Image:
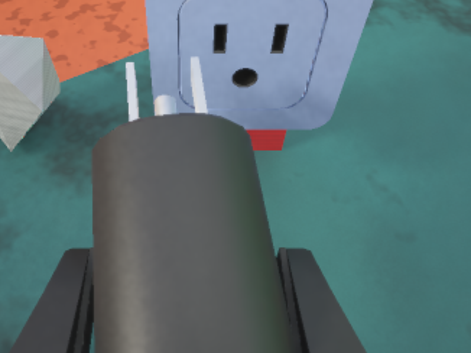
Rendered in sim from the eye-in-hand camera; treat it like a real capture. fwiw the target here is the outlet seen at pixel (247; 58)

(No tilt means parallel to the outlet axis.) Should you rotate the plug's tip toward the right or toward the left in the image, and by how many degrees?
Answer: Toward the right, 6°
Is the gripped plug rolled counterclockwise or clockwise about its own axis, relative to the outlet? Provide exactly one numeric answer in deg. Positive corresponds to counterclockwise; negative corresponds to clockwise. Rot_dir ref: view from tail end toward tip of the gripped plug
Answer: 0
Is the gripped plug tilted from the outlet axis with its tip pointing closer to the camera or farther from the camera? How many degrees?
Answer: closer, 12°
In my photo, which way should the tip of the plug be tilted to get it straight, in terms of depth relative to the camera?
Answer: Away from the camera
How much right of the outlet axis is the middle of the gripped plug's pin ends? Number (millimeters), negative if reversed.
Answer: -18
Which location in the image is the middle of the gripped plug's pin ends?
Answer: (163, 83)
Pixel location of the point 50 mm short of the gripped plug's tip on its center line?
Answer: (191, 339)
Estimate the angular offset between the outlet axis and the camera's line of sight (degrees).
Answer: 40°
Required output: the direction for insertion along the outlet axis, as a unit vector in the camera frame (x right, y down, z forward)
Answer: [0.00, -0.76, 0.65]
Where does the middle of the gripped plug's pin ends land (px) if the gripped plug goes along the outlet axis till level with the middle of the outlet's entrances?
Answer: (164, 58)
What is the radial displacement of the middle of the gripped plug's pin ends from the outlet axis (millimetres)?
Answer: 18 mm
